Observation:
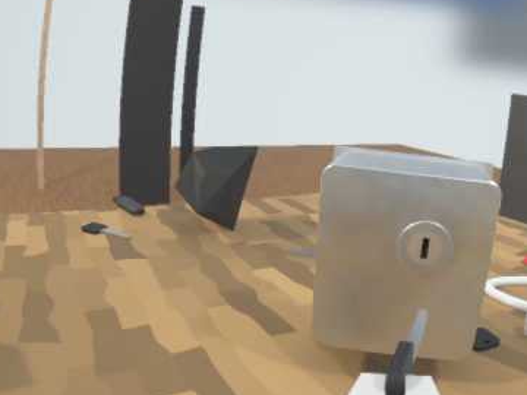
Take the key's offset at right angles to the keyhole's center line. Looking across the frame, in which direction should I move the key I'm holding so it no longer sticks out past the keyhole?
To the right.
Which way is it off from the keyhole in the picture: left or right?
Left
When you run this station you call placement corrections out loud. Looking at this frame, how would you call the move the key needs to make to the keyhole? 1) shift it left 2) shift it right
2
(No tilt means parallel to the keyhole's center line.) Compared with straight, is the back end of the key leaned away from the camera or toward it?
Toward the camera
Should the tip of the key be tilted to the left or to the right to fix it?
The tip should be tilted to the left.
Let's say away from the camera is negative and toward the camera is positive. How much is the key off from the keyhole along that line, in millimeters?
-6 mm
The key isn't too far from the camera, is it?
Yes, it is.
